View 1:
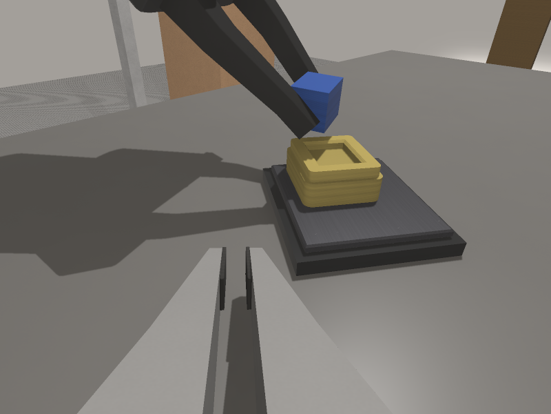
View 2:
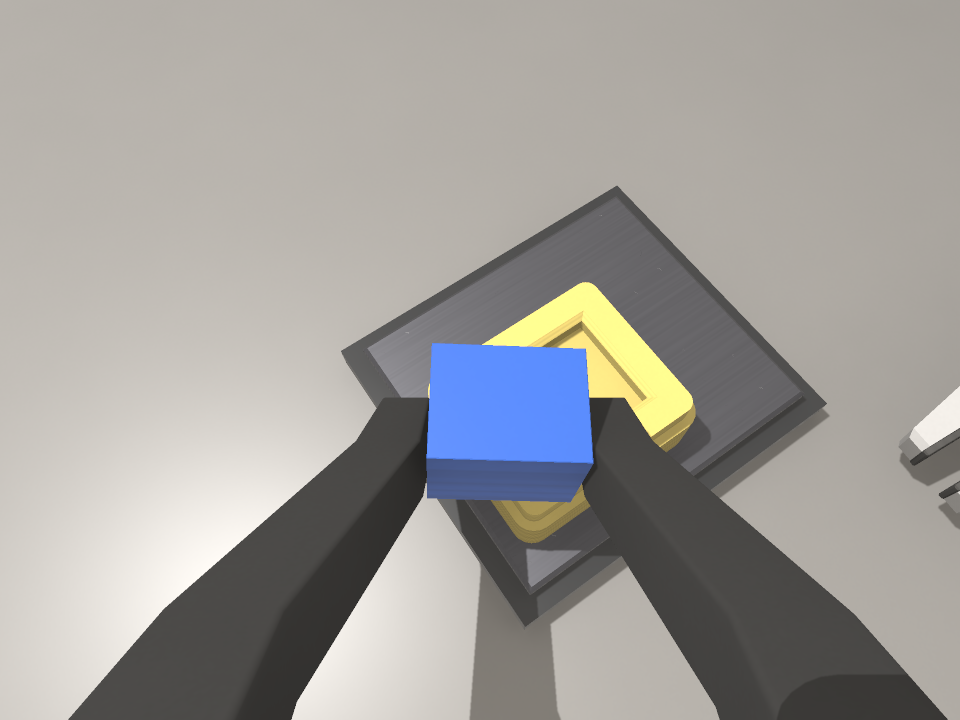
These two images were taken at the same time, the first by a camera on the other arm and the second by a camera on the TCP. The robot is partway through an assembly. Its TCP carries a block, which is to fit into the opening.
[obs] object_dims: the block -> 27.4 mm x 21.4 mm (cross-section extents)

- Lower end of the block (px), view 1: x=313, y=120
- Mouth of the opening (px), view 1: x=332, y=151
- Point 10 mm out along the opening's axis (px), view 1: x=334, y=134
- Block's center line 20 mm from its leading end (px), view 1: x=317, y=86
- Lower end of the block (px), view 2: x=499, y=447
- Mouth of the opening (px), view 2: x=562, y=390
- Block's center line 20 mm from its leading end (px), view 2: x=508, y=406
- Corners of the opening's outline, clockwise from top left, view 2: x=476, y=385, x=582, y=317, x=648, y=395, x=539, y=469
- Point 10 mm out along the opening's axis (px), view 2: x=565, y=372
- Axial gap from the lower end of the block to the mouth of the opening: 11.1 mm
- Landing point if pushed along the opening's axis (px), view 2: x=499, y=463
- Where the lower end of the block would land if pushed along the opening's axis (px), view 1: x=312, y=138
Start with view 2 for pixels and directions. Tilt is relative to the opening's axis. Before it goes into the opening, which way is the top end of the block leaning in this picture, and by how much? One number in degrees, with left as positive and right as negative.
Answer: -5°
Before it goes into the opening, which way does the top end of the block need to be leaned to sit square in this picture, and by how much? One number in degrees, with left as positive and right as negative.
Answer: 5°
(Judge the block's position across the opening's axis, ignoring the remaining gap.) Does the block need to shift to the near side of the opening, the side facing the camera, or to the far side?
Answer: far
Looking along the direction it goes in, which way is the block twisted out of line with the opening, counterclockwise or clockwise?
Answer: It's twisted 35° clockwise out of line.
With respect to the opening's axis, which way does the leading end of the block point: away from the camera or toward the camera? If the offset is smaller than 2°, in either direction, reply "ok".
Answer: Toward
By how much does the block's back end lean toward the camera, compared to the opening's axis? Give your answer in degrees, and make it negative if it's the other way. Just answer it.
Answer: -3
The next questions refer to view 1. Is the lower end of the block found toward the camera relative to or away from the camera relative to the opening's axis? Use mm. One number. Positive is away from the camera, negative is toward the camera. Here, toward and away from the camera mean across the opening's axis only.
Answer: 17.8
